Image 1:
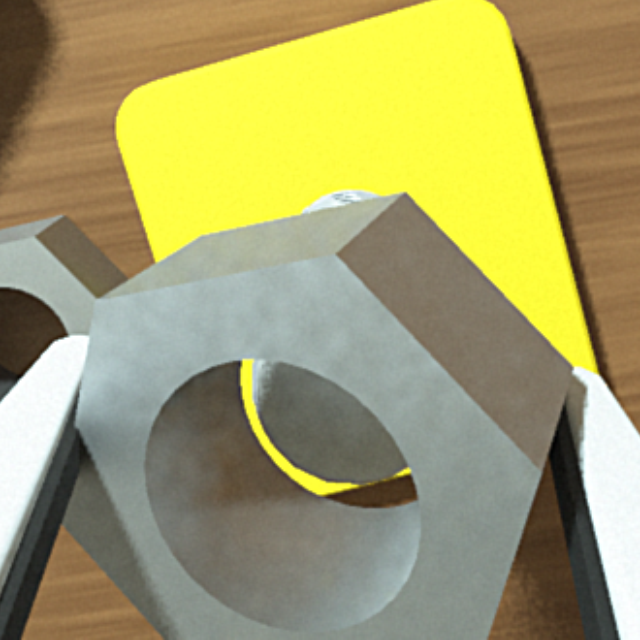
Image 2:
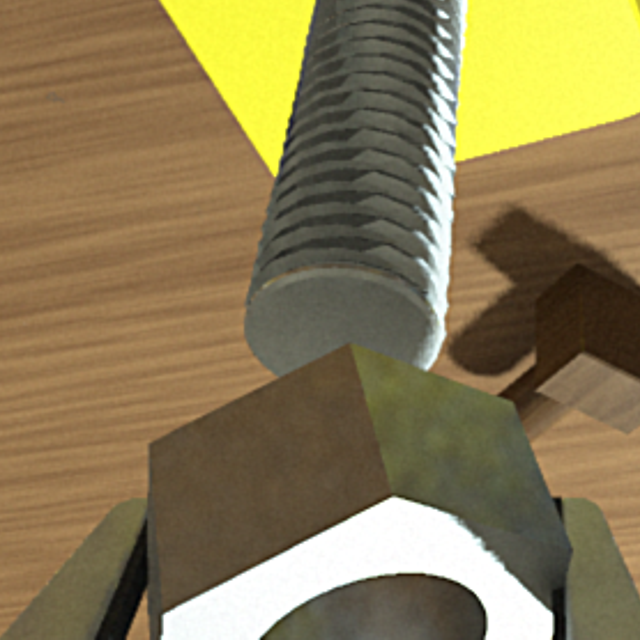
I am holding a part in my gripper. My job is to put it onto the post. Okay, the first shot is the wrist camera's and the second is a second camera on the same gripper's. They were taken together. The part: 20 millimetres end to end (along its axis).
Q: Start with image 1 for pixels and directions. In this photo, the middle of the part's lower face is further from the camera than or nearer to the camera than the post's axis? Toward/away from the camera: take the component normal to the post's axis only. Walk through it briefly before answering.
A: Image 1: leading end at [353, 396], post at [351, 393]
Image 2: leading end at [330, 492], post at [342, 339]
Let g be the gap along the axis, d the offset away from image 1's camera, and s the offset to the right in image 1
s ≈ 0.2 mm
In image 1 it looks 0.3 mm out along the axis: 0.35 g + 0.94 d = 0.3
In image 2 it looks 16.4 mm out along the axis: 0.77 g - 0.61 d + 0.15 s = 16.4
Solving: g = 16.6 mm, d = -5.9 mm
So: nearer
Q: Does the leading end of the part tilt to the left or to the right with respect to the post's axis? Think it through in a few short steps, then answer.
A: Leading end at [353, 396]
20 mm back along its center line: [278, 496]
If it were straight, that would be at [353, 485]
The difference has a component of 75.3 px to the left
At about 12.24 px/mm, that's 75.3 / 12.24 = 6.2 mm
Its rear end leans asin(6.2 / 20) = 18° that way, so its leading end points to the right
So: right
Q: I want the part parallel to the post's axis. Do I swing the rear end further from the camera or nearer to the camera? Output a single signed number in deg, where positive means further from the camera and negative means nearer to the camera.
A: -5
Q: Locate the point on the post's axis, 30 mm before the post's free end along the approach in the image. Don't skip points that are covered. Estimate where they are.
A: [350, 515]
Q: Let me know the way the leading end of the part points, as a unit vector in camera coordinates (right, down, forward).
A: [0.34, -0.22, 0.91]
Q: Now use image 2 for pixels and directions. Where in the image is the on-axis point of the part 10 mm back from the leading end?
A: [347, 567]
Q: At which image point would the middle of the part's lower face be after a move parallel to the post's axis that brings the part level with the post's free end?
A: [347, 371]
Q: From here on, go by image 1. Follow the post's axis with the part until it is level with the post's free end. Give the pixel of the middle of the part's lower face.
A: [353, 344]
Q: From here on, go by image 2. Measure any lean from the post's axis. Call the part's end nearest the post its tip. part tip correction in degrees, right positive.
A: 16
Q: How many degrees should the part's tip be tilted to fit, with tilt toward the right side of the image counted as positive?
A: 16°
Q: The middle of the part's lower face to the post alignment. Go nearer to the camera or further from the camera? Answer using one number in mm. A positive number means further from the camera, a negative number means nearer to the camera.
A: -5.8
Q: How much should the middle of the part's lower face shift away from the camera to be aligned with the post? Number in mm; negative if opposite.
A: -5.8
